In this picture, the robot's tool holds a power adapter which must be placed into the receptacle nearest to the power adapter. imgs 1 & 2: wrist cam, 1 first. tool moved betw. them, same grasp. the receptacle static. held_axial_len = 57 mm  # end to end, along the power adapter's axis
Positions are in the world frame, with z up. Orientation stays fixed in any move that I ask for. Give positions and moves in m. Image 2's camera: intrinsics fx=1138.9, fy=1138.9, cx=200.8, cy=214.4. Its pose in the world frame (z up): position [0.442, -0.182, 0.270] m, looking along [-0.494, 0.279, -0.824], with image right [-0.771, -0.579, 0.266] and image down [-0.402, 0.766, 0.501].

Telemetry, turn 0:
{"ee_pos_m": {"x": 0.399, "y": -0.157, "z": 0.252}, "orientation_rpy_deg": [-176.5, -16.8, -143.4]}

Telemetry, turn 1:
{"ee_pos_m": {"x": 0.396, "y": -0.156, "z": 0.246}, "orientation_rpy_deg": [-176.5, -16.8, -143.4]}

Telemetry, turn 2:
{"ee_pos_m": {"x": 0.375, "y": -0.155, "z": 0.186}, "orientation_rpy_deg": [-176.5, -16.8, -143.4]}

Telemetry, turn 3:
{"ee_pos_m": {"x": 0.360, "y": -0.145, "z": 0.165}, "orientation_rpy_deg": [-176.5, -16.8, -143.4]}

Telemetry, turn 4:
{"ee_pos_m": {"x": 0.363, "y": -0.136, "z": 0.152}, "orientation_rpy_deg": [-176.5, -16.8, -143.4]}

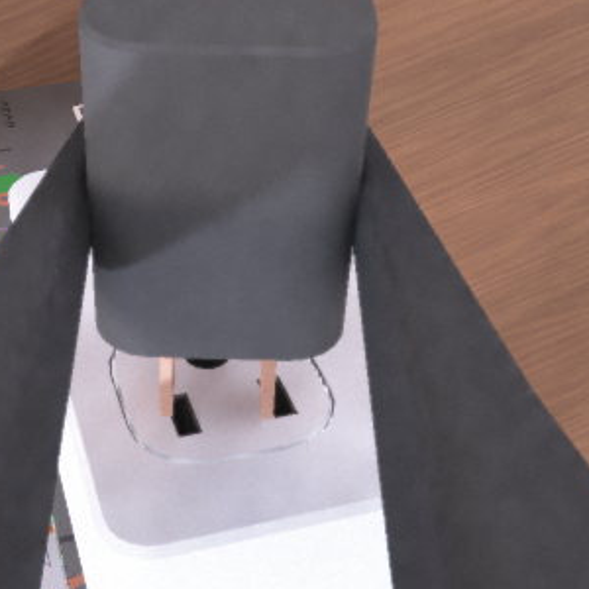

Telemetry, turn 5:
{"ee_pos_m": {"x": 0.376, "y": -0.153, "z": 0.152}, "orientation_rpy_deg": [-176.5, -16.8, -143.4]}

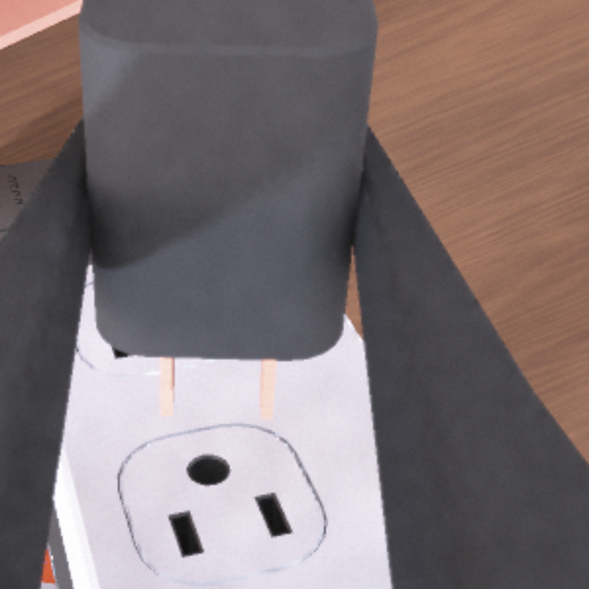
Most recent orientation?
[-176.5, -16.8, -143.4]
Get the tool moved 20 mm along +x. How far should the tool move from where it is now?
{"x": 0.020, "y": 0.000, "z": 0.000}
